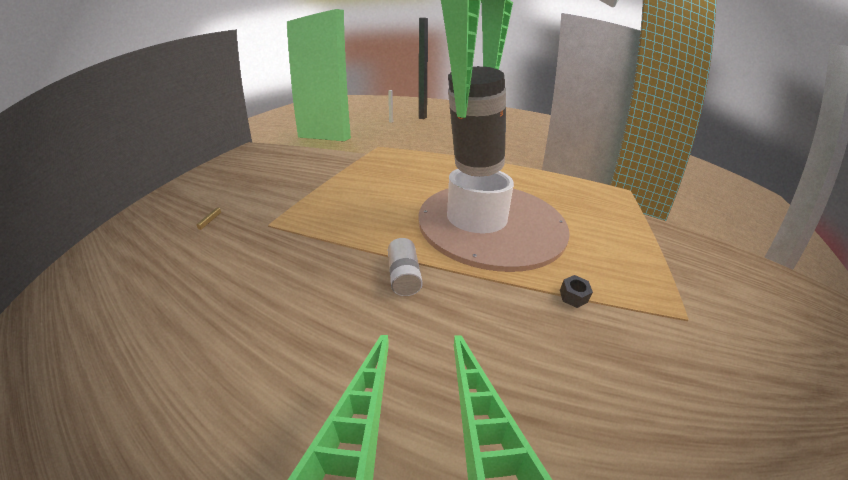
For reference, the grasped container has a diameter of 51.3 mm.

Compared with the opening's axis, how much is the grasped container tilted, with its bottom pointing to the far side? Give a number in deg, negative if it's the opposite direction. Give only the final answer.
16

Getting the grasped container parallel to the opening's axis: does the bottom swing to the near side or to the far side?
near side
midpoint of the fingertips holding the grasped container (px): (475, 111)
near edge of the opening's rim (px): (480, 189)
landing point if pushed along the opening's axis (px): (478, 181)

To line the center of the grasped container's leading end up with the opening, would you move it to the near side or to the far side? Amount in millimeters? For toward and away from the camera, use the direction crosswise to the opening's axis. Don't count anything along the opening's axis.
Can't tell exactly from this view: somewhere between 5 mm to the far side and 17 mm to the far side. A closer look or another angle would help.
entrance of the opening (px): (481, 178)

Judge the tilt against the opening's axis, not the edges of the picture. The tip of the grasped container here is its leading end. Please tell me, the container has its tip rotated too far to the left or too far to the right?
Too far to the right.

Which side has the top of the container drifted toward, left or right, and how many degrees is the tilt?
Left, 5°
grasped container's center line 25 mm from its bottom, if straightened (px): (481, 139)
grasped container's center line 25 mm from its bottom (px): (479, 142)
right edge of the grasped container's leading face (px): (502, 163)
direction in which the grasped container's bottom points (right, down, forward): [0.13, 0.64, 0.76]
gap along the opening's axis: 21 mm
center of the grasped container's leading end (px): (479, 162)
